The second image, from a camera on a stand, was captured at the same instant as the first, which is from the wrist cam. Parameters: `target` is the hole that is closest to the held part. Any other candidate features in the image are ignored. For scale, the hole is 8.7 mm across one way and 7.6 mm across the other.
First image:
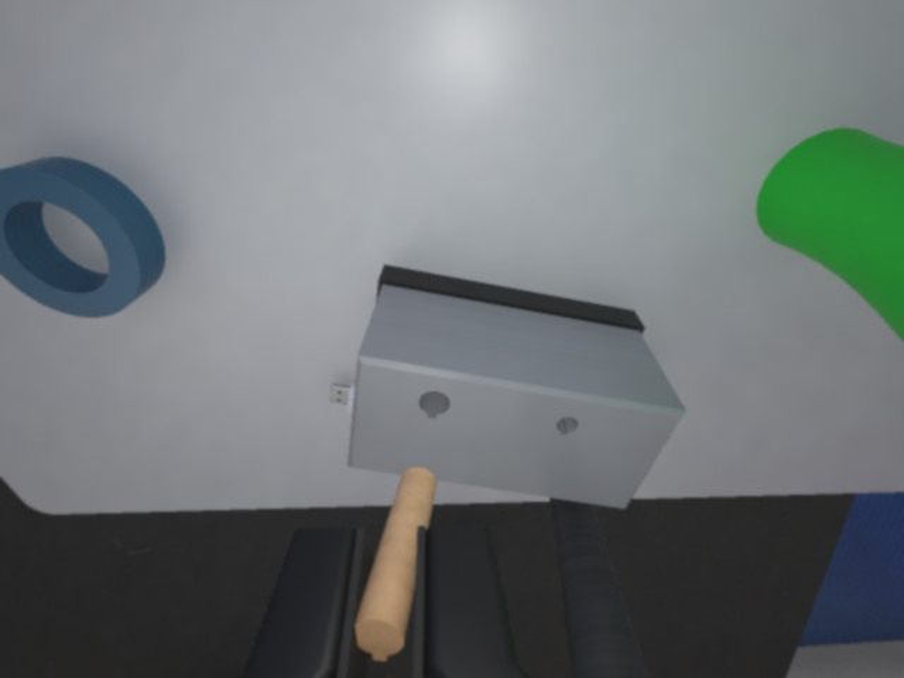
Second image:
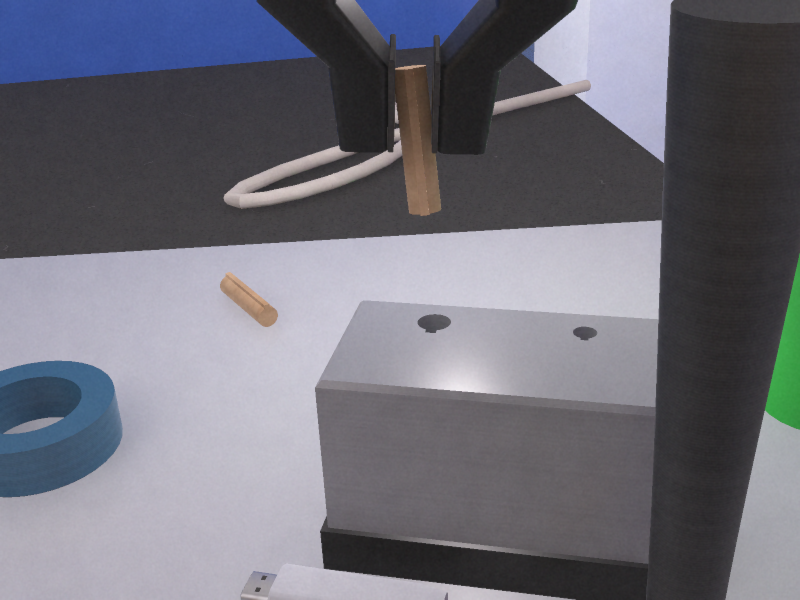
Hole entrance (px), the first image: x=434, y=403
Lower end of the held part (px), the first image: x=418, y=481
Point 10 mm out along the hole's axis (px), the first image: x=431, y=432
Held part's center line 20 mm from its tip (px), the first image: x=395, y=570
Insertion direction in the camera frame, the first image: [0.03, -0.54, 0.84]
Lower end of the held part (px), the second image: x=425, y=210
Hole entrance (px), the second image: x=434, y=322
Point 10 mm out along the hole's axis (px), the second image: x=433, y=282
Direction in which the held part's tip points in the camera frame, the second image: [0.12, 0.95, 0.30]
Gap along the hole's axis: 26.0 mm
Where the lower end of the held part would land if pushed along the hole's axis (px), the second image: x=428, y=316
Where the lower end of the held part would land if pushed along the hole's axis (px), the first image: x=428, y=394
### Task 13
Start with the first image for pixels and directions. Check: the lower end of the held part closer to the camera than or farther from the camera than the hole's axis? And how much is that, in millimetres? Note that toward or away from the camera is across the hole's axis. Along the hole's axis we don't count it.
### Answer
2.6 mm closer
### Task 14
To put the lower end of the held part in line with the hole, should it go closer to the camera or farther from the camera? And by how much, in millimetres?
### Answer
2.6 mm farther
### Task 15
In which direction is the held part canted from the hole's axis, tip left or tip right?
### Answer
Right
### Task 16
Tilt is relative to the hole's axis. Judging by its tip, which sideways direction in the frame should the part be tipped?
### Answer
Left
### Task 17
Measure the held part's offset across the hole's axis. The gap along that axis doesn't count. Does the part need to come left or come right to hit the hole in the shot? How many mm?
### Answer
Right, 1.6 mm
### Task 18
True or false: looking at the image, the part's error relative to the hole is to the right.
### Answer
False
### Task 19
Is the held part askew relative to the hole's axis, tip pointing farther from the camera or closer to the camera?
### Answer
Farther
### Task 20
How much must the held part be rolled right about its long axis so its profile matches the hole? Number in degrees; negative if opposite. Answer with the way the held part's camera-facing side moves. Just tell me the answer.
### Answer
11
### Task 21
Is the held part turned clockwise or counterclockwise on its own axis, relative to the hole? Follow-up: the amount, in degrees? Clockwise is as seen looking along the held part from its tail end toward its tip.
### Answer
11° counterclockwise
